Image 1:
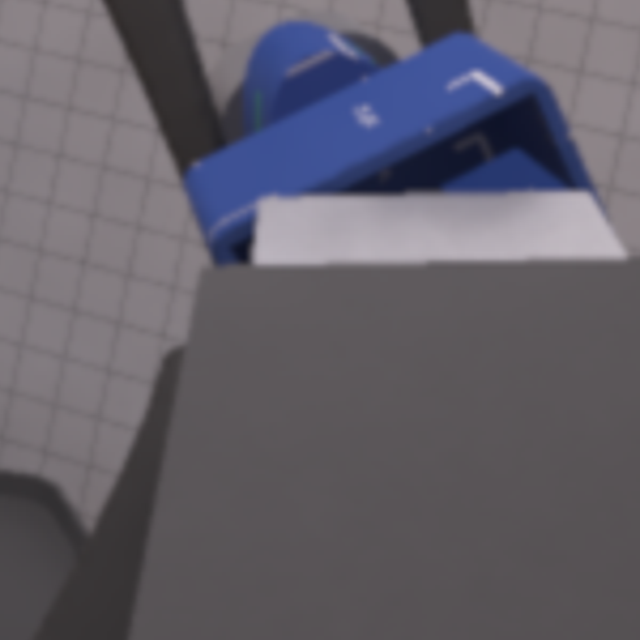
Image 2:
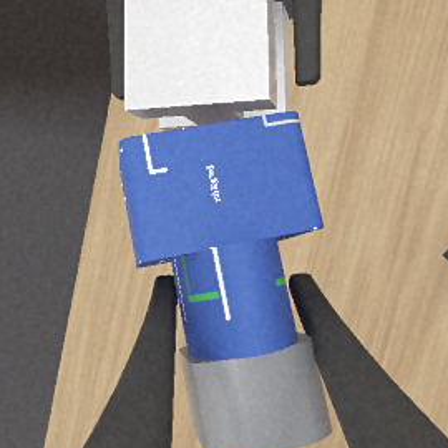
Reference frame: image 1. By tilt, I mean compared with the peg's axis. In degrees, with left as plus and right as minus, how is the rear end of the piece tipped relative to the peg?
+10.5°

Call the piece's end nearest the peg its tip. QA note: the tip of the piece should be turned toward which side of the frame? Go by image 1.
Left

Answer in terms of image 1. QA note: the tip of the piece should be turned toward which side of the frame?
Left

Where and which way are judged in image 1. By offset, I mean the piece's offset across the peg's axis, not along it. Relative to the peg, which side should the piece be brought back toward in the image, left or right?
Left

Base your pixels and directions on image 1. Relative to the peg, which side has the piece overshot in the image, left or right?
Right

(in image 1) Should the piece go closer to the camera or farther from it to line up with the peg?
Farther
